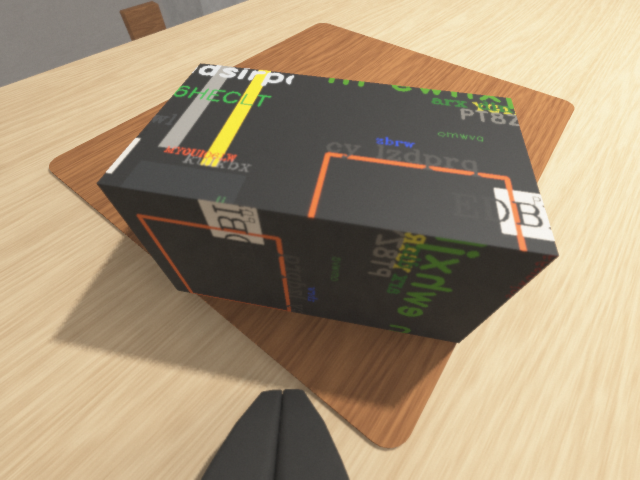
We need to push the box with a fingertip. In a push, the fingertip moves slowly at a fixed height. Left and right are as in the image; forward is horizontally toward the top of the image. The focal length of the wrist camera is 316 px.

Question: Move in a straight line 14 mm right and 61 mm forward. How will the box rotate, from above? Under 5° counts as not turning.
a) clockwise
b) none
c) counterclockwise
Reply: b
